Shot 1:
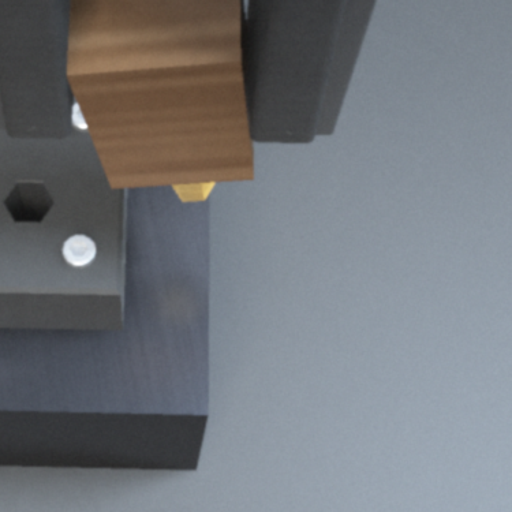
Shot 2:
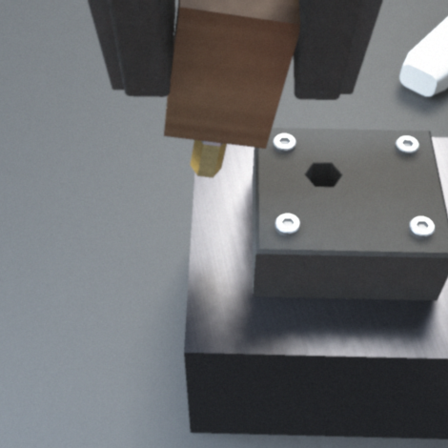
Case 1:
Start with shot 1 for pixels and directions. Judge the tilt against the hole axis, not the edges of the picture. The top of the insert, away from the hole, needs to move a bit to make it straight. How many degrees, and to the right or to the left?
9° to the right
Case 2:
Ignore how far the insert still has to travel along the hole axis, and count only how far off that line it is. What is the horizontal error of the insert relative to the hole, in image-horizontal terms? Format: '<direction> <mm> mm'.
right 21.6 mm
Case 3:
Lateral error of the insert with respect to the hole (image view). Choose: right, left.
Right
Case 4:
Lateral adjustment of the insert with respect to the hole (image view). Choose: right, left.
Left
